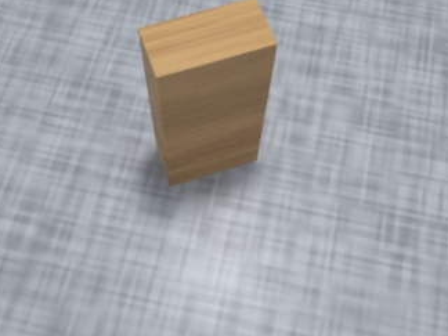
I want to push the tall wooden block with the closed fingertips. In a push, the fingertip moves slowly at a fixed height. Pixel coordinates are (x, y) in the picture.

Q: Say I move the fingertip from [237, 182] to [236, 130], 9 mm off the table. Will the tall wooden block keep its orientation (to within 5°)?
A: No
